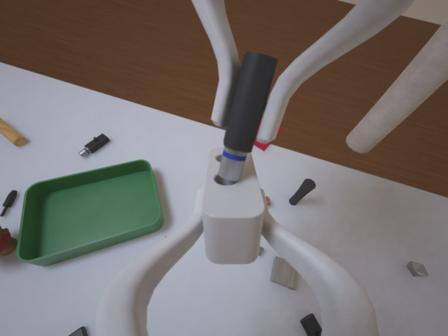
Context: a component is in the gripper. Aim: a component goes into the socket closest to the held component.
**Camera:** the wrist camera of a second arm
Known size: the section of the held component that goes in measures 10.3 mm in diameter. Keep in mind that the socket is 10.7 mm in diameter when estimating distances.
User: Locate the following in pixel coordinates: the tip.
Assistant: (229, 176)
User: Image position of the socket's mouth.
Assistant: (226, 178)
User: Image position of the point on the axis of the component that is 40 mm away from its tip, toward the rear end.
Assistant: (253, 81)
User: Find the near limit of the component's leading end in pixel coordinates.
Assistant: (229, 180)
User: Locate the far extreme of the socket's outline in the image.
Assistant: (226, 171)
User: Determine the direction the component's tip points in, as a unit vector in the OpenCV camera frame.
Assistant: [-0.23, 0.91, 0.34]
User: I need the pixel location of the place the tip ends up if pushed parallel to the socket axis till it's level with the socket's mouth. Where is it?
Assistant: (229, 179)
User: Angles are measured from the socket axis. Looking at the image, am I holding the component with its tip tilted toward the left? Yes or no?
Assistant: Yes
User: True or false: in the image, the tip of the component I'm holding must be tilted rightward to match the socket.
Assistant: True
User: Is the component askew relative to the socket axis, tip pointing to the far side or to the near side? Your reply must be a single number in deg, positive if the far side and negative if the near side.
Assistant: -10.6
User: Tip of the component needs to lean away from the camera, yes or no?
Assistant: Yes
